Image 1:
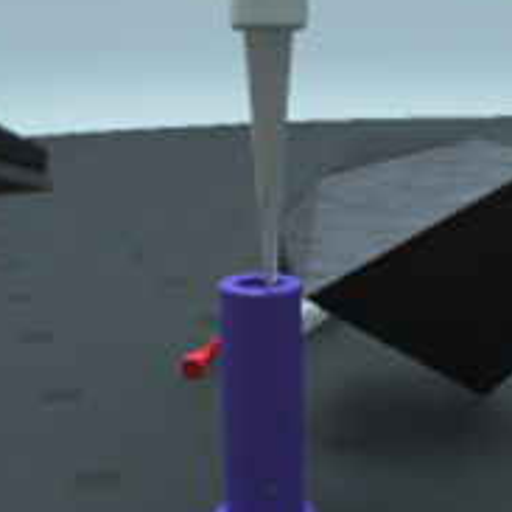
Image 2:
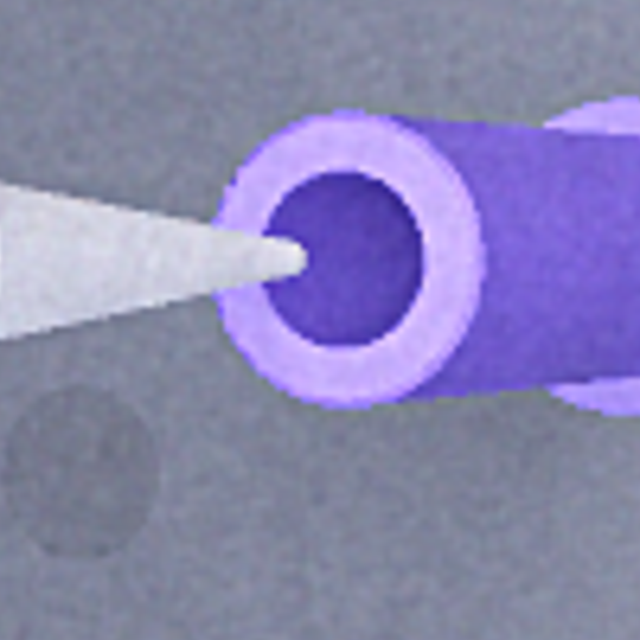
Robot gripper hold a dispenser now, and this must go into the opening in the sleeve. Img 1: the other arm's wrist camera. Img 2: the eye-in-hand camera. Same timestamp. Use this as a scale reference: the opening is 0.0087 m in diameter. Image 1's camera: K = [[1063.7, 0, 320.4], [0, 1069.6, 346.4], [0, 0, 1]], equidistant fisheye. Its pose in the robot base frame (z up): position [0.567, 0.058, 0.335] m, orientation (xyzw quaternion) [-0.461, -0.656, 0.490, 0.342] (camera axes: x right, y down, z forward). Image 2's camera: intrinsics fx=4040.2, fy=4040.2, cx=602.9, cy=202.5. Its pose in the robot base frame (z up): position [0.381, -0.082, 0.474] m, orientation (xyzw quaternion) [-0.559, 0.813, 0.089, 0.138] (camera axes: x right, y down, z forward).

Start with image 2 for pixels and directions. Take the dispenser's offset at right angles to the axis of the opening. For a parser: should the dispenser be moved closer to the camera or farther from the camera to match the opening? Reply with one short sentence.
It should be moved closer to the camera.
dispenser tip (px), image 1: [271, 283]
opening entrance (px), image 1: [260, 282]
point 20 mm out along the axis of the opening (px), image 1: [258, 163]
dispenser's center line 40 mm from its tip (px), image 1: [268, 40]
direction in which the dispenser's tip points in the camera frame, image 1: [0.00, 0.96, 0.29]
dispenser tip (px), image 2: [290, 258]
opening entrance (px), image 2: [341, 259]
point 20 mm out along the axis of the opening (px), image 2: [164, 261]
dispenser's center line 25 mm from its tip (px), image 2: [56, 260]
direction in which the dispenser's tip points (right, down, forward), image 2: [0.32, 0.01, 0.95]
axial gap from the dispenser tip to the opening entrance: 0.1 mm
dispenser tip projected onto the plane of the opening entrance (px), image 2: [291, 258]
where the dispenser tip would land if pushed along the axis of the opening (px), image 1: [271, 284]
